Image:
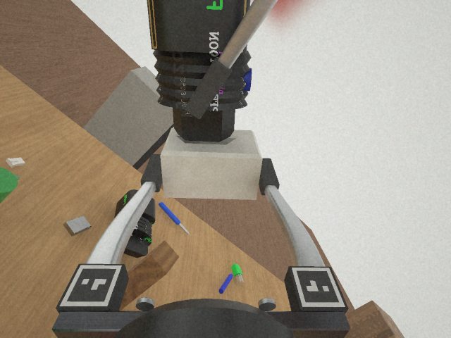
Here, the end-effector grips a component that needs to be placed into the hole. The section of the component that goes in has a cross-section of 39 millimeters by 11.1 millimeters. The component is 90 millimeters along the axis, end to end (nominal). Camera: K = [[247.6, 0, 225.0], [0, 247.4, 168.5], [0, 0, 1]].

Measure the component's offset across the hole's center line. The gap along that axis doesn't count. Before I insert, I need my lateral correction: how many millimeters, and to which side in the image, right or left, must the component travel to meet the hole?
2.0 mm, right
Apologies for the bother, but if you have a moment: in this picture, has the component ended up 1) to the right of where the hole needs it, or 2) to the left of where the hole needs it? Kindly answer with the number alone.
2
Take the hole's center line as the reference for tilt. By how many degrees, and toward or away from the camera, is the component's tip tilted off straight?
2 degrees, toward the camera.
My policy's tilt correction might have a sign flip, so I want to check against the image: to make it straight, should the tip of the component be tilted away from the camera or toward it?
The tip should be tilted away from the camera.
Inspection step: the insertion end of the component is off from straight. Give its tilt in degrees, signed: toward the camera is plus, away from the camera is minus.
2°
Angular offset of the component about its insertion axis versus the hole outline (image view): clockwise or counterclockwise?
clockwise
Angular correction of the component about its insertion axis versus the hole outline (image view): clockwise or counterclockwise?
counterclockwise
